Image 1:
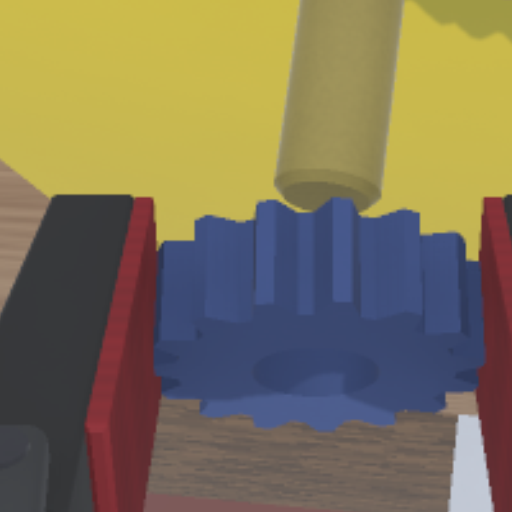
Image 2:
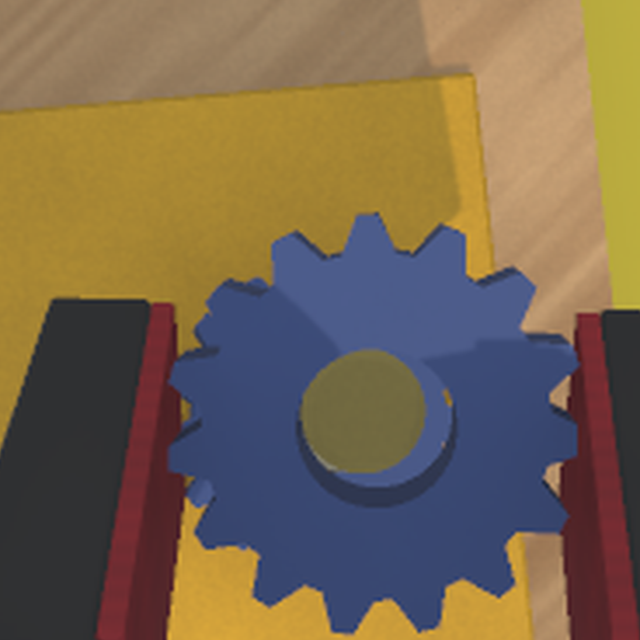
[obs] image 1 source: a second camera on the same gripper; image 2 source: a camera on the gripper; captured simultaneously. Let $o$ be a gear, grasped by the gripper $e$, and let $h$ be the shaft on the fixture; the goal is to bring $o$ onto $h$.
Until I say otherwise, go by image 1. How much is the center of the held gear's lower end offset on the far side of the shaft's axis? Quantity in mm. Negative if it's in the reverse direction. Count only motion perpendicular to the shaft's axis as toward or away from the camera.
-0.3
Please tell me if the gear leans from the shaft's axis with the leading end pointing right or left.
left
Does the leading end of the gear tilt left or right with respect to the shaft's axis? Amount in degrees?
left, 6.6 degrees
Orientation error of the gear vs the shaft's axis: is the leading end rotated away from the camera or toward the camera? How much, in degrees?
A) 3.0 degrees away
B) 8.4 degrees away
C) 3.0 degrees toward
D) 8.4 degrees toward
B
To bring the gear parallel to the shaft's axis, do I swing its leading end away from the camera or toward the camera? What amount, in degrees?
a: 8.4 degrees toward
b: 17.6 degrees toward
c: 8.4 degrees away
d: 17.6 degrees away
a
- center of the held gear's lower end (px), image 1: [315, 277]
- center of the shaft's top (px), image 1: [326, 198]
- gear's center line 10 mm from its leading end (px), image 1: [315, 368]
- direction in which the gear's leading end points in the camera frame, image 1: [0.00, -0.91, 0.41]
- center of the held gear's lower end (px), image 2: [376, 412]
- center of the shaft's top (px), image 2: [364, 410]
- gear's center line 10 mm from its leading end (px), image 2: [376, 427]
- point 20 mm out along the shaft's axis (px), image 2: [394, 406]
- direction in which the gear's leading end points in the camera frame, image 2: [-0.01, -0.11, 0.99]
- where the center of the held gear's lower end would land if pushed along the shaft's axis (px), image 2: [364, 414]
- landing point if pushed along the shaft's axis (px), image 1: [326, 197]
